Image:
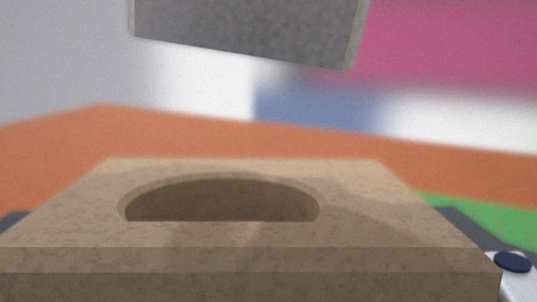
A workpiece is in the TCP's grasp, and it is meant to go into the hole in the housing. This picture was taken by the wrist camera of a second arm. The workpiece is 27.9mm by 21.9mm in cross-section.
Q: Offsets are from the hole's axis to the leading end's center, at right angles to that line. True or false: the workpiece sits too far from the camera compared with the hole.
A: False
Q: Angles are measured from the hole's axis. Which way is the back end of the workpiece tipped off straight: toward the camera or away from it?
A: The back end is tipped toward the camera.
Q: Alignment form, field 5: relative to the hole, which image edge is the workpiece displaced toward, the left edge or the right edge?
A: Right edge
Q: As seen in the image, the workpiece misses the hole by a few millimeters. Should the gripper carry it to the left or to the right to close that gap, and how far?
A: To the left, 2.9 mm
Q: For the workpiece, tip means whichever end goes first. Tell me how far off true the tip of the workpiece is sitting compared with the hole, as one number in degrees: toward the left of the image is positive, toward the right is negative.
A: 7.3°
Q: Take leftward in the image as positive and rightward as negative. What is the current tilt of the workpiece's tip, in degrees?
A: 7.3°
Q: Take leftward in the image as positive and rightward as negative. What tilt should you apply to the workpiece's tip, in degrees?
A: -7.3°
